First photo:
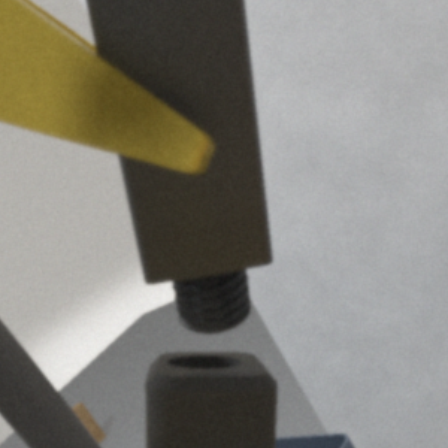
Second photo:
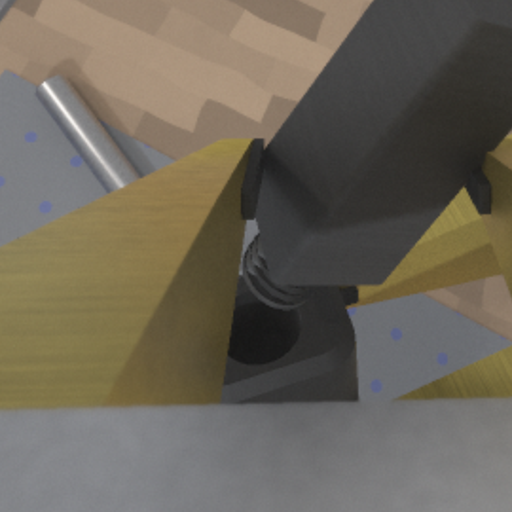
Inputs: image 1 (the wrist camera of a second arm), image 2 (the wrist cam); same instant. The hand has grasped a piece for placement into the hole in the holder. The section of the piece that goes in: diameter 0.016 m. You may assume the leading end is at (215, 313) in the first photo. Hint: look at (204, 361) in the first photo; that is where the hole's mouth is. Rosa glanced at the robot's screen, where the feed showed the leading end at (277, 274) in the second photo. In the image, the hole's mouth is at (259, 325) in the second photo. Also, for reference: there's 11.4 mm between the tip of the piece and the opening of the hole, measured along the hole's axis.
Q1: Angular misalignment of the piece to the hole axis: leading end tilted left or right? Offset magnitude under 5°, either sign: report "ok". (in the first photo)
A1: Right
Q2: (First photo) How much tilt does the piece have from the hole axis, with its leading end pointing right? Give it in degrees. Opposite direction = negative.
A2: 8
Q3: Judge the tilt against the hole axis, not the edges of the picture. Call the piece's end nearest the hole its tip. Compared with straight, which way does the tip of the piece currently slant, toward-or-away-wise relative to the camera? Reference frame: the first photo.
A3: Away from the camera
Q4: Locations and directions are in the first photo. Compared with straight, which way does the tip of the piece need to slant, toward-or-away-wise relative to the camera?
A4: Toward the camera
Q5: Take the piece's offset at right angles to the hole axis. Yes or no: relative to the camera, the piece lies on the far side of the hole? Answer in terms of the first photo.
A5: No
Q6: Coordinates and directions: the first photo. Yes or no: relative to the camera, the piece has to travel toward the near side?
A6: No
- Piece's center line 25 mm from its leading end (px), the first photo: (197, 202)
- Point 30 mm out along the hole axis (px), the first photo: (205, 223)
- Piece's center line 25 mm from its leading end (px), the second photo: (335, 199)
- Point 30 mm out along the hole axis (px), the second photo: (241, 227)
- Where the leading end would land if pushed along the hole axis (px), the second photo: (282, 309)
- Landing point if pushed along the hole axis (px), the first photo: (214, 366)
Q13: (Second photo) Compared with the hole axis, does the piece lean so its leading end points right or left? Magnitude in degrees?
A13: 29° left
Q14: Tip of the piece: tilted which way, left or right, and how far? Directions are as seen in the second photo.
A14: 29° to the left
